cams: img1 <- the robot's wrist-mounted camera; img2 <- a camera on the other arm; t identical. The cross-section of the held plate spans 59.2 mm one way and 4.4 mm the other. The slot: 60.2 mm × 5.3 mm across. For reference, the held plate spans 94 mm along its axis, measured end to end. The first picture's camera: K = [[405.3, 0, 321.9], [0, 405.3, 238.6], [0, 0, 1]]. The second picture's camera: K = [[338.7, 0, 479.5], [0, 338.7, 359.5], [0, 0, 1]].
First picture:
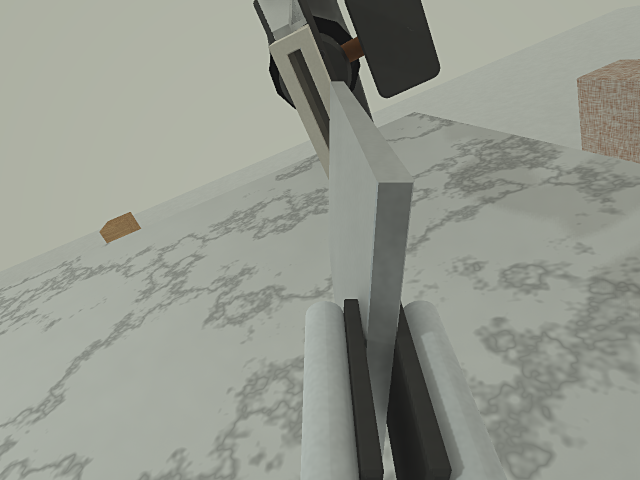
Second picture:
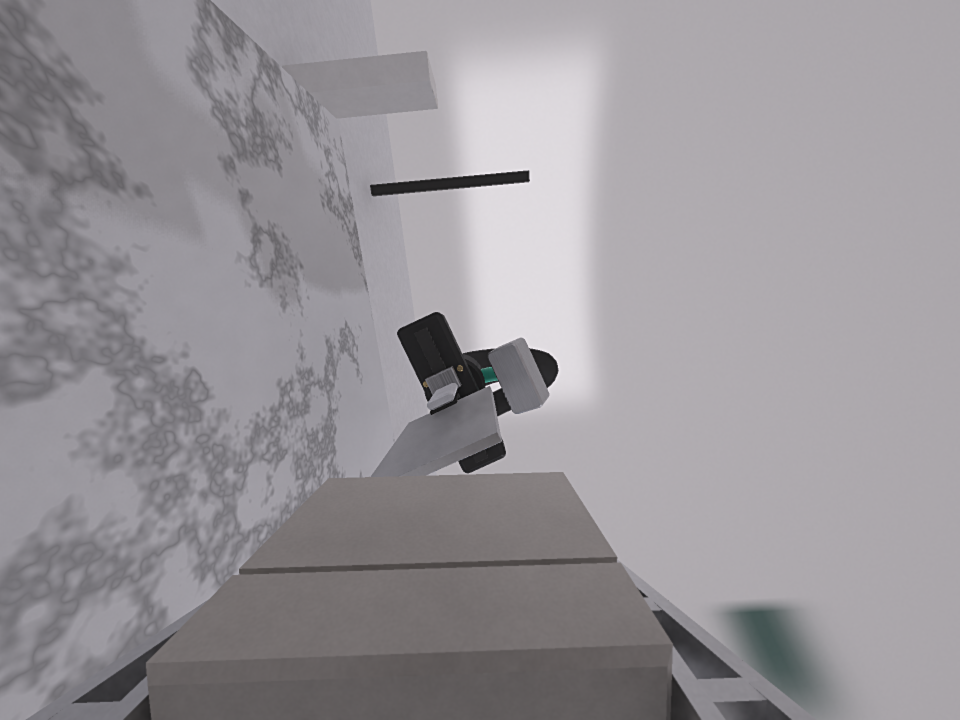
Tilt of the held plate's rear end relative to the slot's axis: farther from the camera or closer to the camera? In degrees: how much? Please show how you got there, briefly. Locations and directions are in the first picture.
If it were straight, the held plate would be seen about 20° from end-on
It's seen about 19° from end-on
Its rear end leans 20 - 19 = 1° closer to the camera, so its tip points farther from the camera
=> 1° closer

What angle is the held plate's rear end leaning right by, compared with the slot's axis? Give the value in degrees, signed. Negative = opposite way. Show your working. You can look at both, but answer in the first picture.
Tip at (335, 170)
50 mm back along its center line: (349, 234)
If it were straight, that would be at (345, 239)
The difference has a component of 3.8 px right
At about 4.08 px/mm, that's 3.8 / 4.08 = 0.9 mm
Its rear end leans asin(0.9 / 50) = 1° that way, so its tip points left
=> 1

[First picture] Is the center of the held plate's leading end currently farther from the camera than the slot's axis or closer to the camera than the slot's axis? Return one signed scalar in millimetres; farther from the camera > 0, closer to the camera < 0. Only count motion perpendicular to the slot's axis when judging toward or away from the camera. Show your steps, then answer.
The first picture: tip at (335, 170), slot at (325, 127)
The second picture: tip at (429, 468), slot at (447, 500)
Let g be the gap along the axis, d the offset away from the first picture's camera, and s the offset to the right in the first picture
s ≈ 1.2 mm
In the first picture it looks 15.2 mm out along the axis: 0.24 g + 0.97 d - 0.01 s = 15.2
In the second picture it looks 10.3 mm out along the axis: 0.46 g - 0.38 d + 0.8 s = 10.3
Solving: g = 27.6 mm, d = 8.8 mm
=> 8.8

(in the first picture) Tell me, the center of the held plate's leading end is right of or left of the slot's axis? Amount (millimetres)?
1.2 mm right

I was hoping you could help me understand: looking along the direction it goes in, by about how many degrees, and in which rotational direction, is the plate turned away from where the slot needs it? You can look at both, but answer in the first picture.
24° clockwise

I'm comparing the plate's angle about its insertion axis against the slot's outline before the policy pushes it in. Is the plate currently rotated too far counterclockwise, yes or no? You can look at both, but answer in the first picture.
No.

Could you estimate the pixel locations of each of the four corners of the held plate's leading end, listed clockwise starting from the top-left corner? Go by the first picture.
(330, 81), (343, 81), (339, 244), (328, 244)

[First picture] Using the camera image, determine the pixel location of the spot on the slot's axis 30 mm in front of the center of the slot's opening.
(328, 148)

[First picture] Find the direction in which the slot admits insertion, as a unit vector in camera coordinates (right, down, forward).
[-0.02, -0.49, 0.87]

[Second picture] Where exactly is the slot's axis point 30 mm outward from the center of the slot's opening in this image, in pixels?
(453, 462)

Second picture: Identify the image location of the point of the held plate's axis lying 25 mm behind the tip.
(437, 444)

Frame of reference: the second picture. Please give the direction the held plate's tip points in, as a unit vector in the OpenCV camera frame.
[0.00, 0.11, -0.99]

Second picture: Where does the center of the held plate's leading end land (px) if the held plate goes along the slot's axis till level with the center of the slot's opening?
(417, 504)

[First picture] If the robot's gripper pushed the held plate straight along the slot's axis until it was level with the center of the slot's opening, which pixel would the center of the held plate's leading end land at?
(331, 148)

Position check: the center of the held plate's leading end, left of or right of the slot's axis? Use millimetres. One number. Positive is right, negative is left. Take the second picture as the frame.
-8.3

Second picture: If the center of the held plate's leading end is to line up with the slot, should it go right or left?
right
